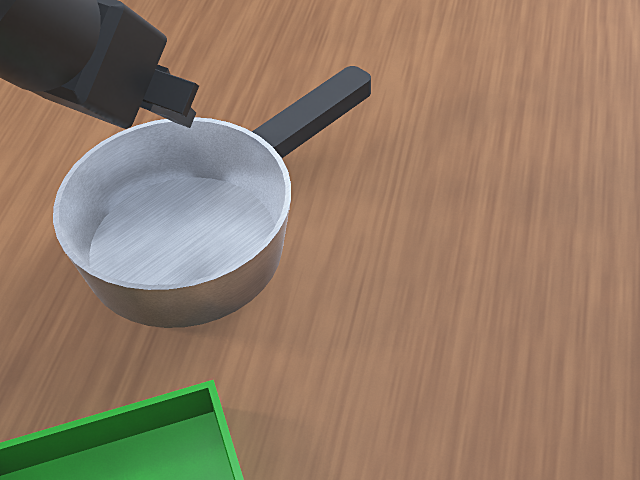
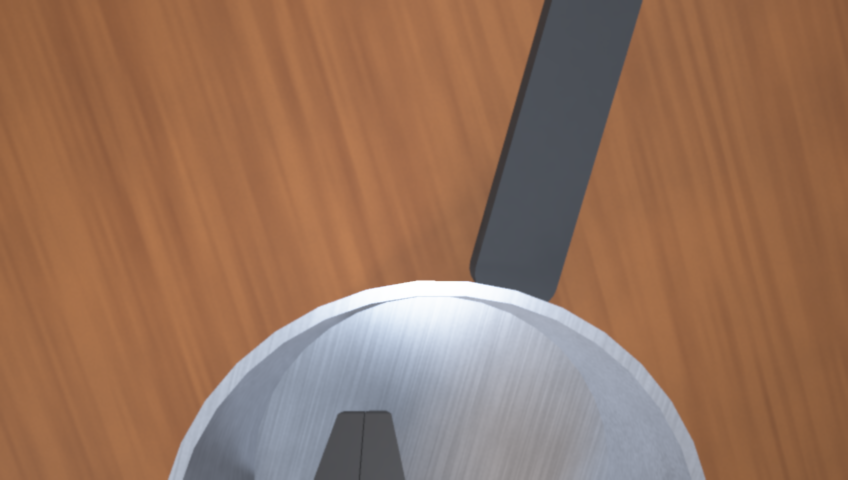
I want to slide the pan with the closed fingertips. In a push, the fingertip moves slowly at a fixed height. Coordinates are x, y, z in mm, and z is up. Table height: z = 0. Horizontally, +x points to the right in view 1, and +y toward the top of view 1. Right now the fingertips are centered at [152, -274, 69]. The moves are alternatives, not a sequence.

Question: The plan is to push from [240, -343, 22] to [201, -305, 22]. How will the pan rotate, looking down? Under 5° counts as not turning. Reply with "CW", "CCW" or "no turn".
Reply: CCW

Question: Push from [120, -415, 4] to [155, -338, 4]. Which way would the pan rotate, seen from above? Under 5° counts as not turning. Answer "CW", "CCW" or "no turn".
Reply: CCW

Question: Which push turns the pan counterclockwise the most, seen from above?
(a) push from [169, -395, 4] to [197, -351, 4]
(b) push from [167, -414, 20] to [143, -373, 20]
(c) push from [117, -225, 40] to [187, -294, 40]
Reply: (a)

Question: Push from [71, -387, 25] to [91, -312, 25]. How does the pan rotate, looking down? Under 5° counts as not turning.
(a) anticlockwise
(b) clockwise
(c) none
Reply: b

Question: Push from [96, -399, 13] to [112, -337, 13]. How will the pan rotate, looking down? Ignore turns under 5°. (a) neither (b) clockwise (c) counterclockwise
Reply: b

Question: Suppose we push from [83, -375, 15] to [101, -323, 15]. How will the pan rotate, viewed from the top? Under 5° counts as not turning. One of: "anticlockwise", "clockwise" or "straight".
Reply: clockwise

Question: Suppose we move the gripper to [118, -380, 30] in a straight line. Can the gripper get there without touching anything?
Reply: No.

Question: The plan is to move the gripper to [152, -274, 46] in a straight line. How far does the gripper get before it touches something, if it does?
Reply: All the way
